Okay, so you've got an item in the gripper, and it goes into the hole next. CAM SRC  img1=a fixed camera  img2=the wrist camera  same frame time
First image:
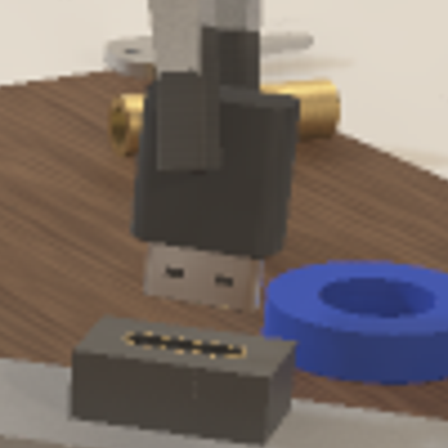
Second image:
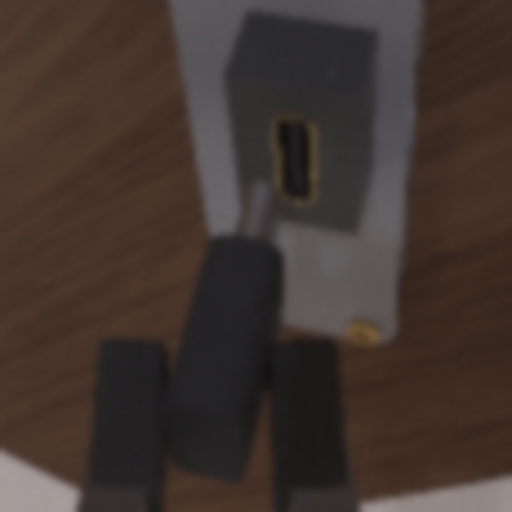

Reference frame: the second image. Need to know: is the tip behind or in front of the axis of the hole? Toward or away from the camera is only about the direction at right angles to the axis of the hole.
Behind
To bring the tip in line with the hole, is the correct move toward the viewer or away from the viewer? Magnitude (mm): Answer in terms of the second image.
3 mm toward
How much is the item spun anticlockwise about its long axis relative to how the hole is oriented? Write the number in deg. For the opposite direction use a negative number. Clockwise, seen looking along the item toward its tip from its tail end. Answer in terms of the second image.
-3
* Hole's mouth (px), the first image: (185, 345)
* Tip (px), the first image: (200, 300)
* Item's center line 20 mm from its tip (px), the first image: (213, 179)
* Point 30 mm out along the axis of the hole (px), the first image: (200, 167)
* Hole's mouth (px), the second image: (295, 161)
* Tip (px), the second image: (263, 219)
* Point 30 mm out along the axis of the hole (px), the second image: (238, 350)
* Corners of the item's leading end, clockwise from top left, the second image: (247, 178), (280, 184), (278, 257), (248, 251)
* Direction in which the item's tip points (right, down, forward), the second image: [0.23, -0.83, 0.50]
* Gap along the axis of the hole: 9 mm
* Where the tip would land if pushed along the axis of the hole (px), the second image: (279, 168)
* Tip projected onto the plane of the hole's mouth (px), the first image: (195, 352)
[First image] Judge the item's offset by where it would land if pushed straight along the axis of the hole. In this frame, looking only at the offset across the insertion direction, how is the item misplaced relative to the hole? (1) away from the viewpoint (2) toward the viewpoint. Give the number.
2
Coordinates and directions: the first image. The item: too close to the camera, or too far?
Too close
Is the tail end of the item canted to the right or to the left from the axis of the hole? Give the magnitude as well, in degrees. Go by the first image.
1° right
